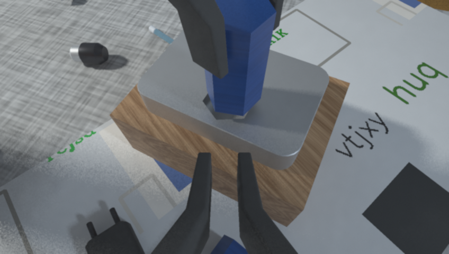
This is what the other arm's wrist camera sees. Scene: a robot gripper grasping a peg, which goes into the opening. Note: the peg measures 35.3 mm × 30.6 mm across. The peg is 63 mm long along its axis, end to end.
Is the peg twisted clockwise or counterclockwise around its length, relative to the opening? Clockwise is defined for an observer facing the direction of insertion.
Clockwise
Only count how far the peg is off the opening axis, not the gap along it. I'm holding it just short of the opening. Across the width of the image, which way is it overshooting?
To the right.
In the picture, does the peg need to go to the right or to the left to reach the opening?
It needs to go to the left.
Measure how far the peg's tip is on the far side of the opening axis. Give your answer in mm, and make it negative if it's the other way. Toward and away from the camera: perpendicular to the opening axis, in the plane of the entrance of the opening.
-1.7
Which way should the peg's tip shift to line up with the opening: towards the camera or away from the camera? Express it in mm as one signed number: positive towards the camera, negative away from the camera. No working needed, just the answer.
-1.7
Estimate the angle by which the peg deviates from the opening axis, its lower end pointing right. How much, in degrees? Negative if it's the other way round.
-1
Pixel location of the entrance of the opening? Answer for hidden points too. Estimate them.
[228, 99]
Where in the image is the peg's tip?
[233, 94]
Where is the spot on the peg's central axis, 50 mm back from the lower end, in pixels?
[235, 31]
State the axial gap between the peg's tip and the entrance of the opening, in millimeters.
8.2 mm
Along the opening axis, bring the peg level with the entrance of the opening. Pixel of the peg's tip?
[233, 101]
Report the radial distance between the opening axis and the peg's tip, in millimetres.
3.4 mm
